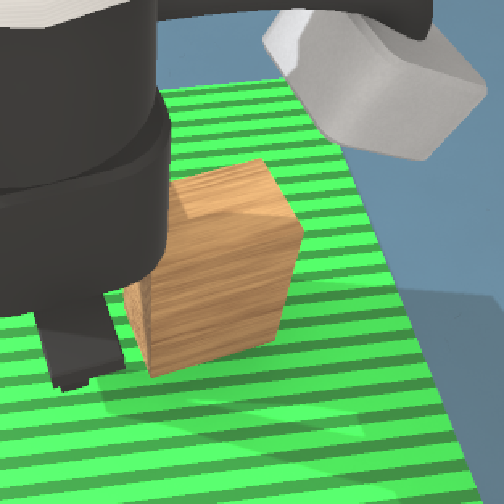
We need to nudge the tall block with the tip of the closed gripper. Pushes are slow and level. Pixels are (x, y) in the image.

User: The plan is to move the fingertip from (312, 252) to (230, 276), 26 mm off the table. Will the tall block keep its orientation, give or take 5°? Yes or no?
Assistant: Yes
